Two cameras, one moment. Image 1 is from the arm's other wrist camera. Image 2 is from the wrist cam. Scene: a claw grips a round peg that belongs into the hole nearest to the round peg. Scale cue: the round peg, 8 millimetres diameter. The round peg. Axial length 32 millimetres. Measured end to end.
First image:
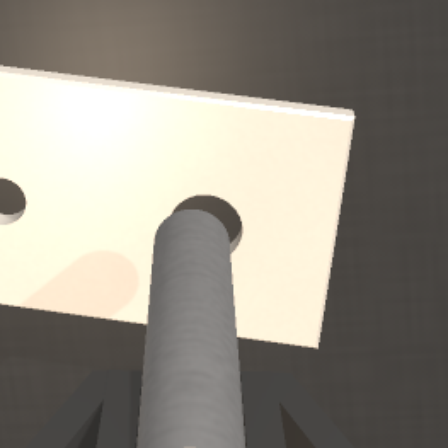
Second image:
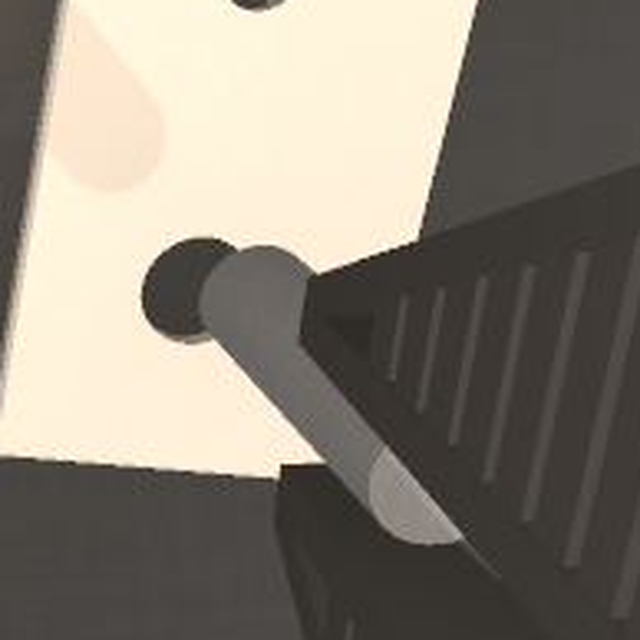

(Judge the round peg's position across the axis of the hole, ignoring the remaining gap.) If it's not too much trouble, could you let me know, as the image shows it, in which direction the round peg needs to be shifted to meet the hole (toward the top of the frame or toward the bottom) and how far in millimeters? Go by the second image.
Toward the bottom of the frame, 1.3 mm
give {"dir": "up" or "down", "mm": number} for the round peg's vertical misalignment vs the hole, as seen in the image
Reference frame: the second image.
{"dir": "up", "mm": 1.3}
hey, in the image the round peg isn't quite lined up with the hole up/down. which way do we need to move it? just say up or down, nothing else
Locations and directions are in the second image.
down
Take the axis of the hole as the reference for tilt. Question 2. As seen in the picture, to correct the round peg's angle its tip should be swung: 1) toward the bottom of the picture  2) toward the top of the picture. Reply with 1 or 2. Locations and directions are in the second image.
1
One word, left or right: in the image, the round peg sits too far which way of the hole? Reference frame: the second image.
right
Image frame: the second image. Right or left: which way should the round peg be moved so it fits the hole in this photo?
left
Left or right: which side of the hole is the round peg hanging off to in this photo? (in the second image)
right
